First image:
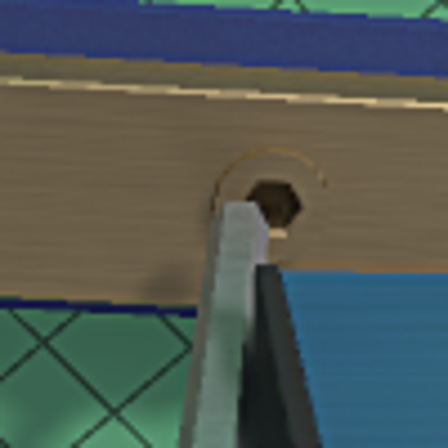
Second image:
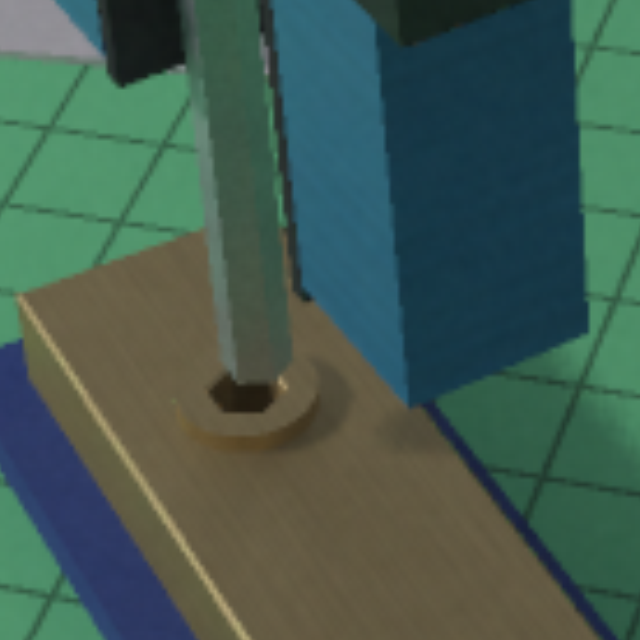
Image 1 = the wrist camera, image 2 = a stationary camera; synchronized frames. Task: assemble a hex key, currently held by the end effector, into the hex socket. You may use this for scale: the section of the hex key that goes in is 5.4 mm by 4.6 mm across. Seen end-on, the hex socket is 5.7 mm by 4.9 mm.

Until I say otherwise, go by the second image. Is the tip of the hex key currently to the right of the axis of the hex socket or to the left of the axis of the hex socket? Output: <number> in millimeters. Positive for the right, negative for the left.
+1.1

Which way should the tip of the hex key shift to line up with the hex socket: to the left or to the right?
left

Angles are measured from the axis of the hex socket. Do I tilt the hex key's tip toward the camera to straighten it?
Yes.

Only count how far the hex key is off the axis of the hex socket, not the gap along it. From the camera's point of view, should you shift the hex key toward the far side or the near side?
The far side

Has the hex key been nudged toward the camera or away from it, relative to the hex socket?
Toward it
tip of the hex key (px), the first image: (239, 224)
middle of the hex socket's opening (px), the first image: (272, 207)
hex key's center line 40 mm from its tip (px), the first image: (220, 405)
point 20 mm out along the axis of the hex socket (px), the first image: (293, 291)
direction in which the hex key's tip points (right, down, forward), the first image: [0.06, -0.21, 0.98]
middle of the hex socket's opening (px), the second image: (246, 387)
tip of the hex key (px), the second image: (257, 362)
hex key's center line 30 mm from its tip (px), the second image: (225, 70)
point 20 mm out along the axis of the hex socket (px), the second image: (221, 181)
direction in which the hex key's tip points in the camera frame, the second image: [0.10, 0.73, 0.67]
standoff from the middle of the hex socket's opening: 5.2 mm
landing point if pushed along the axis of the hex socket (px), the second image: (263, 415)
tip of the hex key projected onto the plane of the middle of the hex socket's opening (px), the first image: (235, 204)

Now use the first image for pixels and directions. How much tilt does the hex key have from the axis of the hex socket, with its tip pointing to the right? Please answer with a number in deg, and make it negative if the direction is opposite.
+5

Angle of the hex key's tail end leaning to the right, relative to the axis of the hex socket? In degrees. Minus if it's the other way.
-5
